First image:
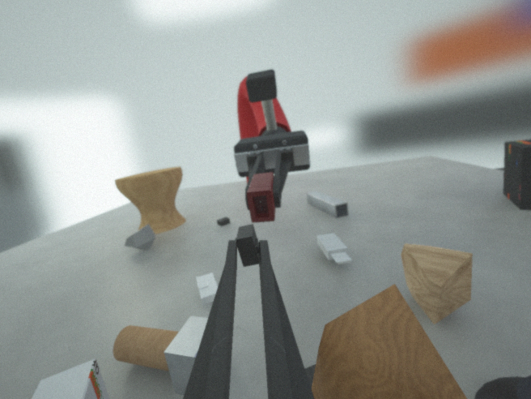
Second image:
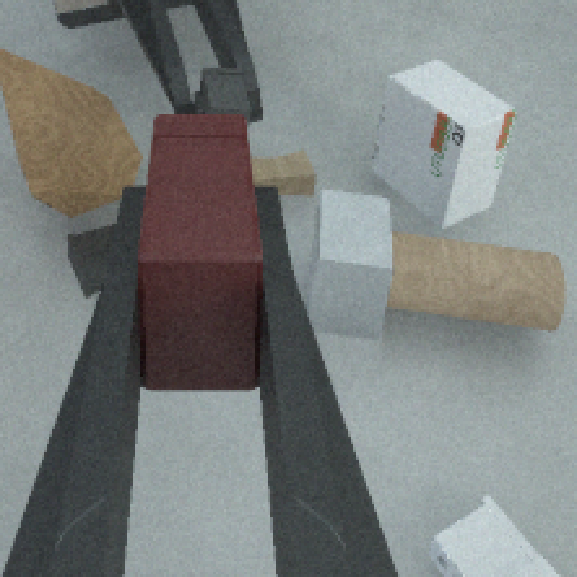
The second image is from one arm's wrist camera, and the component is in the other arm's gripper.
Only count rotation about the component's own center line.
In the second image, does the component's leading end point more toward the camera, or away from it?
Toward

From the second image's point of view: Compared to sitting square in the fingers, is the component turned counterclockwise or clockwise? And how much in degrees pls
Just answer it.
Clockwise, 14.8 deg

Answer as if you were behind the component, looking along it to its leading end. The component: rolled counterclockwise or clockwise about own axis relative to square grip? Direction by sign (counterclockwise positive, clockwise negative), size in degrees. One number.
+14.8

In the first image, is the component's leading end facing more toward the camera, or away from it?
Away

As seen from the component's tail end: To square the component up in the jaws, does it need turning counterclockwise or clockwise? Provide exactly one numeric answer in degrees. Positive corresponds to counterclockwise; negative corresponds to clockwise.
-14.8

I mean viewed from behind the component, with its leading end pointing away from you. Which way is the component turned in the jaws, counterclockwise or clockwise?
Counterclockwise
